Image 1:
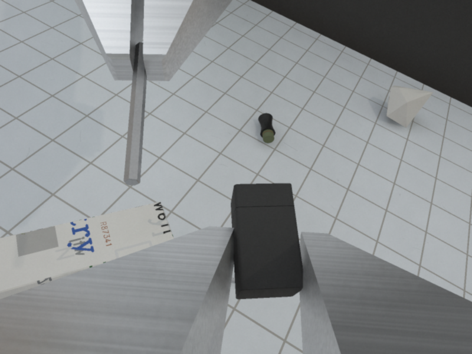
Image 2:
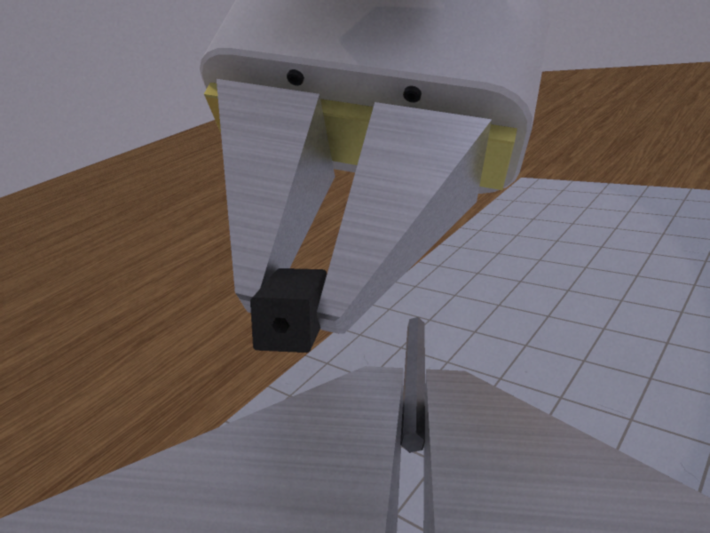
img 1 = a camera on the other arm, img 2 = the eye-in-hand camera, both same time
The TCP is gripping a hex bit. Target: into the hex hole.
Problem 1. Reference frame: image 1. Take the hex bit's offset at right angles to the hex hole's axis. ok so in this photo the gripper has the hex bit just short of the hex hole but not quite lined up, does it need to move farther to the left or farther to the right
farther to the right
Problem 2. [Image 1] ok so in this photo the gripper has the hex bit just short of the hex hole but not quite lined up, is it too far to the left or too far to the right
too far to the left
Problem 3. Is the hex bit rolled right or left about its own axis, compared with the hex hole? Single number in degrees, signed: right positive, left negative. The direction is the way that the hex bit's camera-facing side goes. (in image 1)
18
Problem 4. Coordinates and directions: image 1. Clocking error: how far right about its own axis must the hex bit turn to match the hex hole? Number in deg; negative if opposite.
-18
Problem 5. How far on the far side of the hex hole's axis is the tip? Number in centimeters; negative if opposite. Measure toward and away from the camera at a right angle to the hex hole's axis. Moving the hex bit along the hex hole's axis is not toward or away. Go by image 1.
-0.23
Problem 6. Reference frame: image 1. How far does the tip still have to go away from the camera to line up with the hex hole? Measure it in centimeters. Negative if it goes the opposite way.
0.23
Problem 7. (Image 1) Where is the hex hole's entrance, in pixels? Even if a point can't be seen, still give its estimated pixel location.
(259,194)
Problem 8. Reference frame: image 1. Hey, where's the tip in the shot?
(131,182)
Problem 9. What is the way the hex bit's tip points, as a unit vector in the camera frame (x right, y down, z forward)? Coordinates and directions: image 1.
[0.06, 0.90, -0.44]
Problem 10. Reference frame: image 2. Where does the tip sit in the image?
(415,324)
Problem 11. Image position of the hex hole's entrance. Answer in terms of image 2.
(280,325)
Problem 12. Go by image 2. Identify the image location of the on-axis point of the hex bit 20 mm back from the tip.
(414,365)
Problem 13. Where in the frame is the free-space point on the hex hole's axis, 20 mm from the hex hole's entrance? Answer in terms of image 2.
(255,364)
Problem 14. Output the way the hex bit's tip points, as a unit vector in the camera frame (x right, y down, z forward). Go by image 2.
[0.11, -0.28, 0.95]
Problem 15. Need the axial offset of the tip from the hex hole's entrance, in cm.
0.26
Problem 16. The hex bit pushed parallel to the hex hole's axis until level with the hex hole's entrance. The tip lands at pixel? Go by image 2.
(416,320)
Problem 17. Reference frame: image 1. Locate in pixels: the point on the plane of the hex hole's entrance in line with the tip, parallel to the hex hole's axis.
(131,192)
